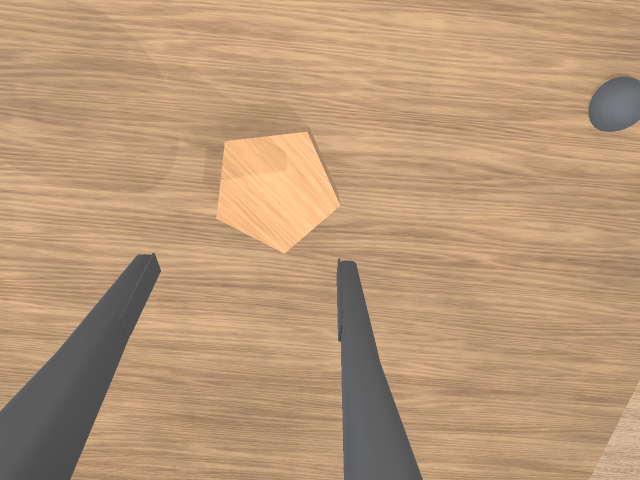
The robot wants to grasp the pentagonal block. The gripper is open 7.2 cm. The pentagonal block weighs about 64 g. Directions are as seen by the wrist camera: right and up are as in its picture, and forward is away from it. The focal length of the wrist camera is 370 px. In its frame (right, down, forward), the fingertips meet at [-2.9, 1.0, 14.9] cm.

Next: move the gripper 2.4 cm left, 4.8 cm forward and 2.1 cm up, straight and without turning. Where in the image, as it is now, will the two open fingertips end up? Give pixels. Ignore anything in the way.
[152, 216] and [287, 220]

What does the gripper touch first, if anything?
Nothing

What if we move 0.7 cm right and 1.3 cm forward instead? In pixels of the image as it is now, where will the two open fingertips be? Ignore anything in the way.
[187, 260] and [351, 264]

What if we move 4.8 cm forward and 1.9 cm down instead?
[197, 292] and [333, 296]

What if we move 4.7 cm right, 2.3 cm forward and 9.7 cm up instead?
[281, 49] and [435, 54]

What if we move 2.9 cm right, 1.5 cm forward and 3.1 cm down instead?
[239, 329] and [401, 334]

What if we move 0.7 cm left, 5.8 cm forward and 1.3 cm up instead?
[191, 232] and [319, 236]

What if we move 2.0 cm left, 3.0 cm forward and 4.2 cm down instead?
[144, 344] and [293, 348]

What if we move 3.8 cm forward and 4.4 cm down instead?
[190, 344] and [333, 349]

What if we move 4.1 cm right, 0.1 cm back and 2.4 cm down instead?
[260, 321] and [440, 326]
